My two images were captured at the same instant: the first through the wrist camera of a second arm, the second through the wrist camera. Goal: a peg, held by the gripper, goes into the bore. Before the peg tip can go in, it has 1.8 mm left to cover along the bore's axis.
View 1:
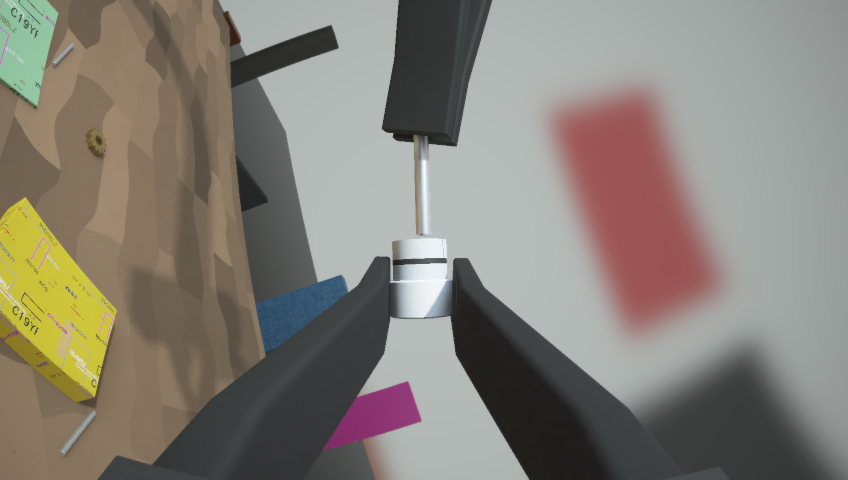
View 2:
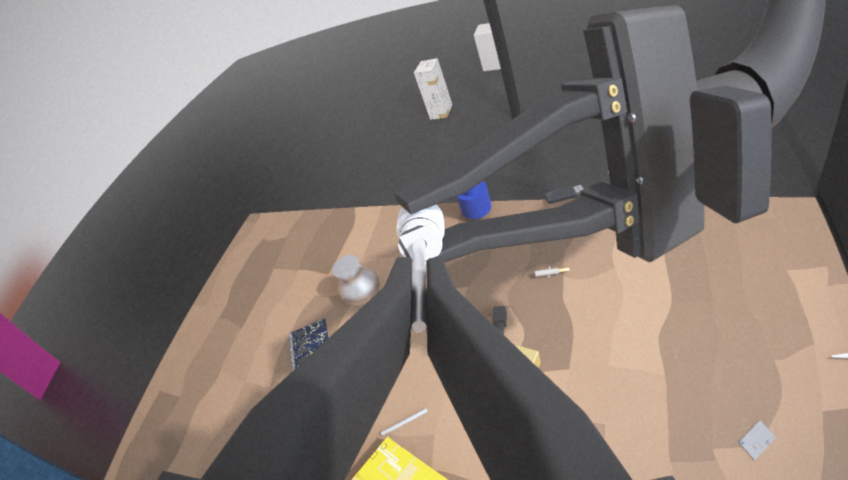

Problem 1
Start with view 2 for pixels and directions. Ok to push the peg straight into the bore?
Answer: No. Shift the peg 0.5 mm to the right and 1.5 mm away from the viewer. Then push it straight in.
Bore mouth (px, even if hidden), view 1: (418, 241)
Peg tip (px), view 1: (423, 235)
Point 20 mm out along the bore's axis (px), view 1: (416, 180)
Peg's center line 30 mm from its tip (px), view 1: (421, 145)
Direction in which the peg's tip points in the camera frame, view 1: [0.03, 1.00, -0.06]
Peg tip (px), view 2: (418, 243)
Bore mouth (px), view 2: (420, 244)
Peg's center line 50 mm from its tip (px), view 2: (419, 320)
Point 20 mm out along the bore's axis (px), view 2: (420, 270)
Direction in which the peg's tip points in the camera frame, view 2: [-0.01, -0.46, 0.89]
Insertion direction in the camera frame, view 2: [0.00, -0.47, 0.88]
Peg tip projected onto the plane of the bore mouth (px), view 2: (419, 241)
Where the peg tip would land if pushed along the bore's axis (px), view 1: (423, 240)
